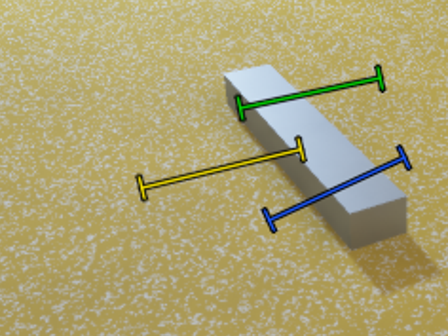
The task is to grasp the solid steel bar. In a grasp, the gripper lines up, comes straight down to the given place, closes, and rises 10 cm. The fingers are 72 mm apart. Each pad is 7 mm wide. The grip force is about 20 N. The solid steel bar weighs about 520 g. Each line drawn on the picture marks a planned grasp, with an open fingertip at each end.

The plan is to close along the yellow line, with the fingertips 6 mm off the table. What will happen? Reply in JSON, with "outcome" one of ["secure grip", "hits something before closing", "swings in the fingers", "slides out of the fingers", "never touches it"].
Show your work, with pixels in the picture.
Open fingertips: [141, 187] and [300, 149]
Way in: a finger hits the solid steel bar at [314, 120].
Answer: {"outcome": "hits something before closing"}
